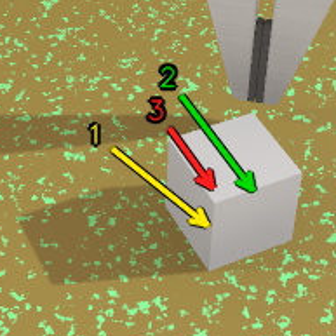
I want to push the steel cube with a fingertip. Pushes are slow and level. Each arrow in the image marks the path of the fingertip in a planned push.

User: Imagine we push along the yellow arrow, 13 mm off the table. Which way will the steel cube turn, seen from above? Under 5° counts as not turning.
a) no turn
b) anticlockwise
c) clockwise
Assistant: b
